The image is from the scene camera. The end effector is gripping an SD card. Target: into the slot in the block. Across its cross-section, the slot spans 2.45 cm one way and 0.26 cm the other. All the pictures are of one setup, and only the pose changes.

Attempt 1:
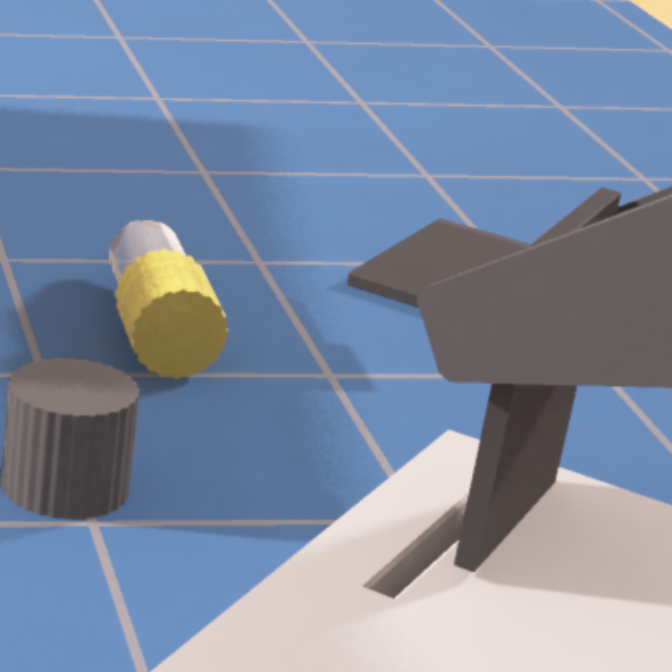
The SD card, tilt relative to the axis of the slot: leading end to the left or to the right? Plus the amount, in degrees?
2 degrees left
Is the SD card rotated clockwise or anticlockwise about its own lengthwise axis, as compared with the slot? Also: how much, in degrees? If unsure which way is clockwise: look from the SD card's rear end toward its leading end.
3 degrees anticlockwise
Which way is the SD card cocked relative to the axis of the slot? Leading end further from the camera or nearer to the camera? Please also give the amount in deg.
1 degree nearer
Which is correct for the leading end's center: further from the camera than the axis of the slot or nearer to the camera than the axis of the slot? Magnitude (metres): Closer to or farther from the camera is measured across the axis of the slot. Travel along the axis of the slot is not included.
0.0054 m further

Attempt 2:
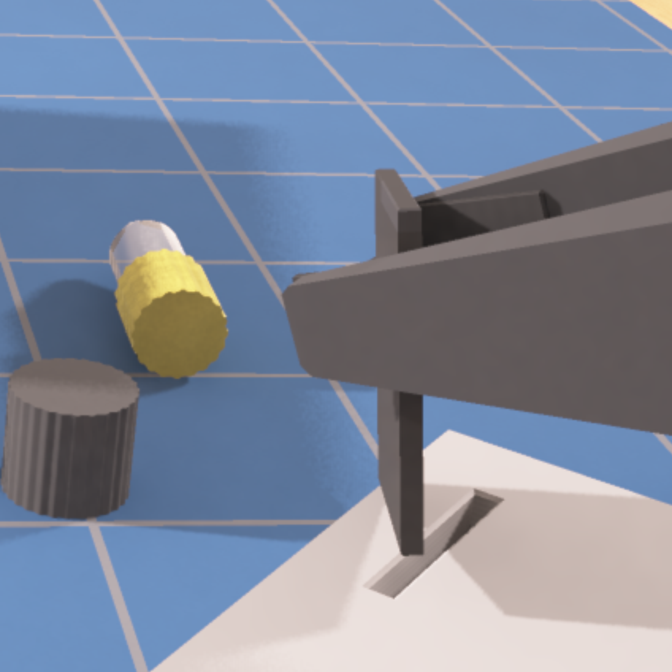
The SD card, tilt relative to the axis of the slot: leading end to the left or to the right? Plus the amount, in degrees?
9 degrees right
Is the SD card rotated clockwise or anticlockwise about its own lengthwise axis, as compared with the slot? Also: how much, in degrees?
30 degrees anticlockwise
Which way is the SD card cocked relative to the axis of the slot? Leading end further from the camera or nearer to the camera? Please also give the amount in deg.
10 degrees nearer

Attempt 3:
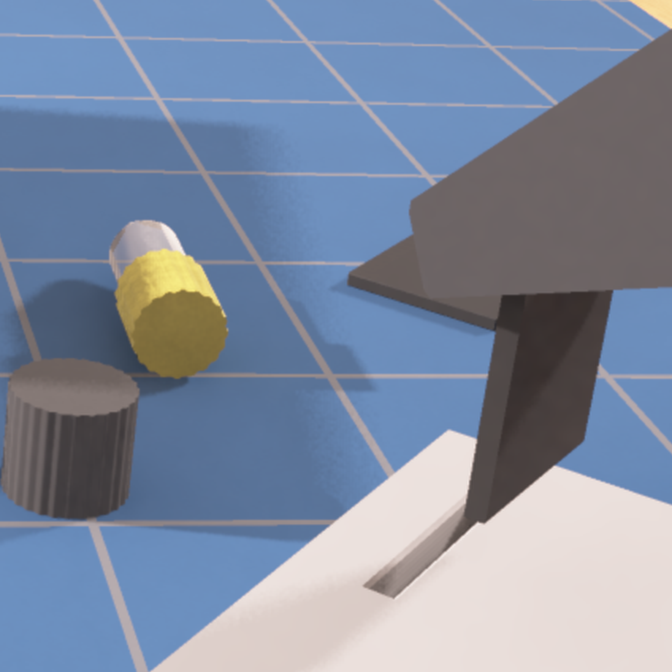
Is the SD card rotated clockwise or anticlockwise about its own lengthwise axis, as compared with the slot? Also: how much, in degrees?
0 degrees
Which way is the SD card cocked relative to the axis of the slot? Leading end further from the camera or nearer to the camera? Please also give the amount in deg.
2 degrees nearer
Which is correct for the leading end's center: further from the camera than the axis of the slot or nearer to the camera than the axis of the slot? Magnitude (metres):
0.0016 m nearer

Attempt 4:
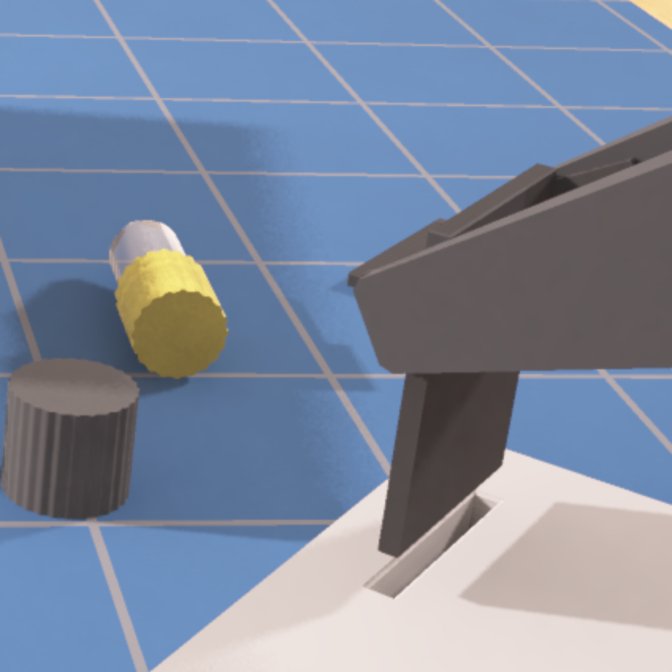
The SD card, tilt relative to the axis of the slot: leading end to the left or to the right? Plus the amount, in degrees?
0 degrees
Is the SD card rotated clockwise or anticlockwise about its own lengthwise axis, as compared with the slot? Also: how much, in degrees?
0 degrees
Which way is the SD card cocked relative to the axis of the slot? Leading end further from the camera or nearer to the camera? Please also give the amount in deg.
0 degrees
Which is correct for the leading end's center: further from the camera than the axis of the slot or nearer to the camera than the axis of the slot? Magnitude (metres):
0.0000 m
